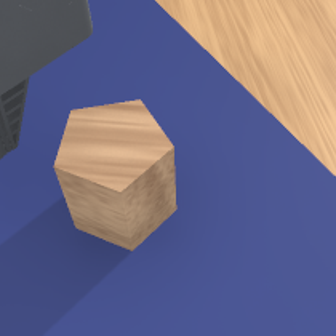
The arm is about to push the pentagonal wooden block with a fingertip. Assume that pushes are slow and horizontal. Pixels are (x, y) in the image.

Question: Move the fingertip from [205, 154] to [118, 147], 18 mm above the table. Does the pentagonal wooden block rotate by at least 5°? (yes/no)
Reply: yes
